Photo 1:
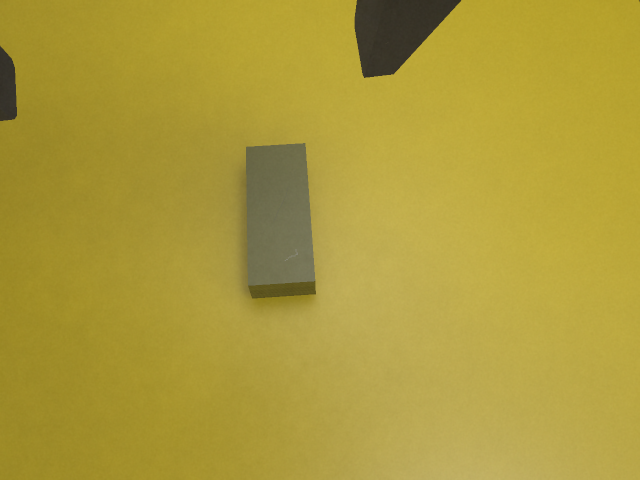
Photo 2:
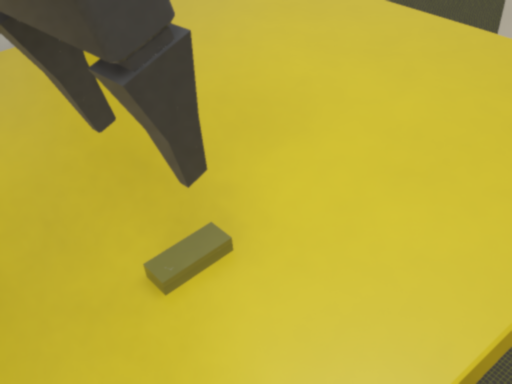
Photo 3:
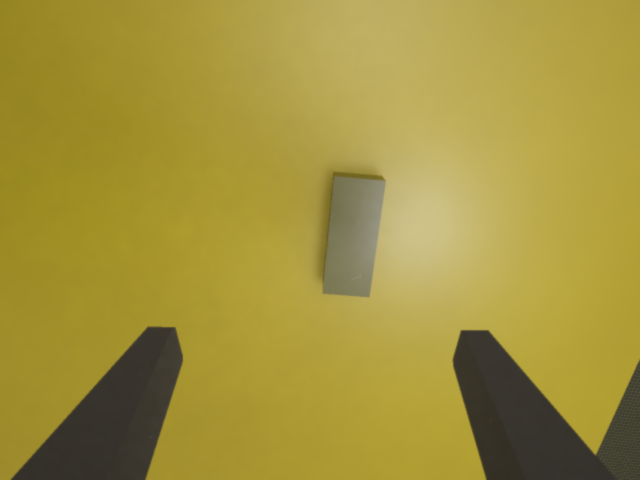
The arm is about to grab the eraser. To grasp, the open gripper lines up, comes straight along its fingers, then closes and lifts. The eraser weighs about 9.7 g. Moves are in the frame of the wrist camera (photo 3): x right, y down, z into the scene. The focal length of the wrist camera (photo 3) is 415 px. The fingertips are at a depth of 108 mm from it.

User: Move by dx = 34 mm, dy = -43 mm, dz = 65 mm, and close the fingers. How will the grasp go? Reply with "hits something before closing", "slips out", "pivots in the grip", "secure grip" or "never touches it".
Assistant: secure grip
